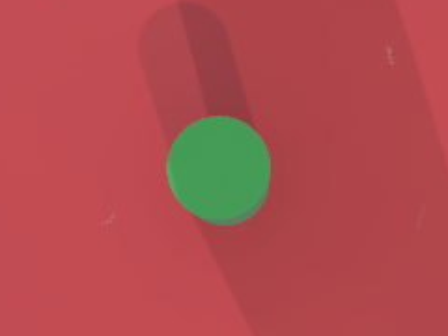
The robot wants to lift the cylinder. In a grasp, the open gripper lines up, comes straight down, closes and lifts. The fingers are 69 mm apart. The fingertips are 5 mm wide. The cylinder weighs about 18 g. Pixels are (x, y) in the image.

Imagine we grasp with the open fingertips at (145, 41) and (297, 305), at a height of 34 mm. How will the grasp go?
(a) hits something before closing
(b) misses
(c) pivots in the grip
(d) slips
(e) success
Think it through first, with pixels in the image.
Way in: clear.
The fingers overlap it by 17 mm from their tips.
Width at the pads: 21 mm
Once gripped, the pads press on it head-on.
Weight: about 18 g
Center of mass: (222, 174), 0 mm horizontally from the middle of where it's gripped
The pads can hold that.
Answer: e
